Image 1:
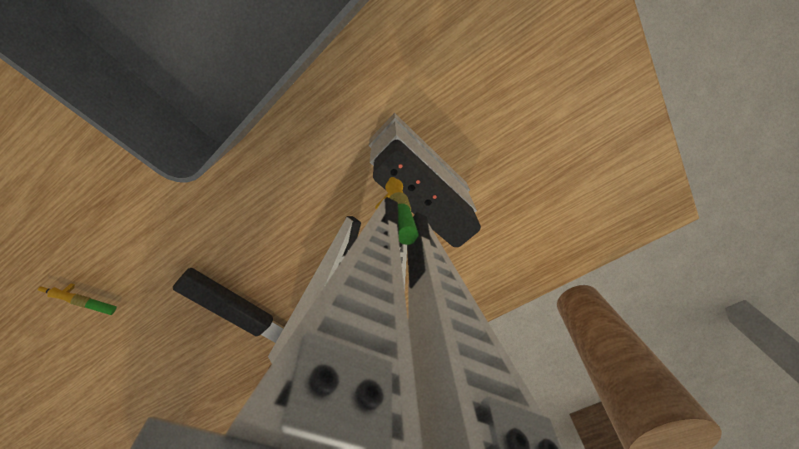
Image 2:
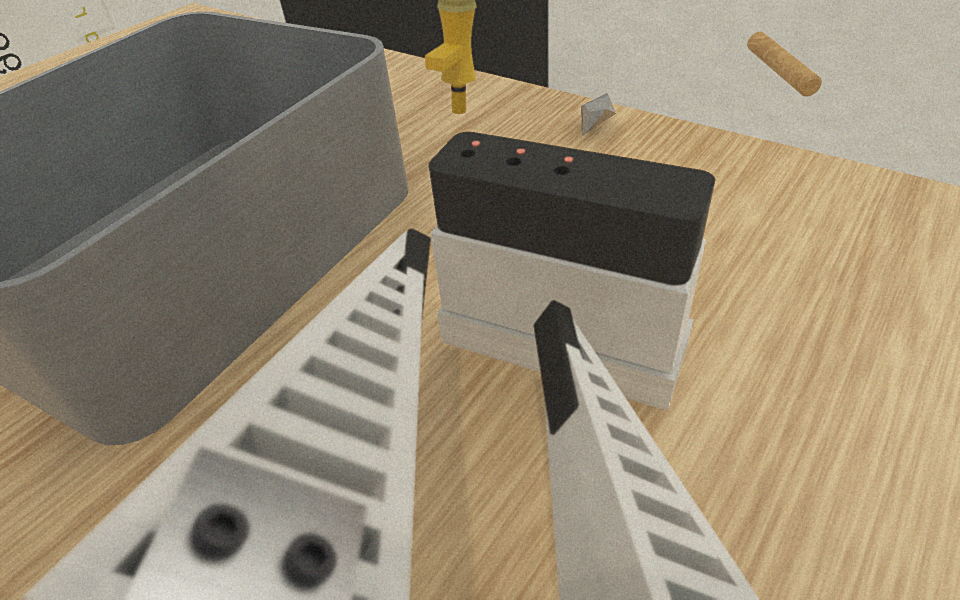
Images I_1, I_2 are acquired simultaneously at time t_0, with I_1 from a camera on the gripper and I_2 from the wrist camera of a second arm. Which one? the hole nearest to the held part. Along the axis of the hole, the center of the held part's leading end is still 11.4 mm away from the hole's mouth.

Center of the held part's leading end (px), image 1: (392, 180)
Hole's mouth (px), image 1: (393, 172)
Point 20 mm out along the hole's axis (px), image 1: (394, 189)
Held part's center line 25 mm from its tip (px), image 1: (398, 202)
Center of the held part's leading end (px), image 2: (459, 111)
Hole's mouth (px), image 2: (467, 153)
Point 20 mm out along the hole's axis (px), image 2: (460, 77)
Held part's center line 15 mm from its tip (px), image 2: (457, 48)
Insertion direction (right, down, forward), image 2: [0.07, 0.72, 0.69]
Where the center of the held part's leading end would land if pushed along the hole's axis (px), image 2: (463, 153)
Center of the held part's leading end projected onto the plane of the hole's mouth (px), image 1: (392, 171)

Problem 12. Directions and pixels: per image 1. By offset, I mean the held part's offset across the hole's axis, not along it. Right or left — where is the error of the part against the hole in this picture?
Left

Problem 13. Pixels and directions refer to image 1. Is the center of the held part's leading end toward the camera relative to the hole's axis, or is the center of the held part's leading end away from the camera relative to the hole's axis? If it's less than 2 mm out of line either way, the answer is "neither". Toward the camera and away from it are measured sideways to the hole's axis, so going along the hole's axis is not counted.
neither

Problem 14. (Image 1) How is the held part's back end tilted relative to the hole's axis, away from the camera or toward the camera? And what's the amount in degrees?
1.2° toward

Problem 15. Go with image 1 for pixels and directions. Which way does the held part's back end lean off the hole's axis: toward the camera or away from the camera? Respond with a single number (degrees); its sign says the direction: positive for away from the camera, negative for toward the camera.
-1.2

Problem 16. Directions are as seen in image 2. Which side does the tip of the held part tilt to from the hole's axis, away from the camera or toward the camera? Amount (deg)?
2.7° toward

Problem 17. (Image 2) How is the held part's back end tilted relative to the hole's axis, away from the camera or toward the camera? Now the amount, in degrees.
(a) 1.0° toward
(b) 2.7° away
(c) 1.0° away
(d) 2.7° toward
b
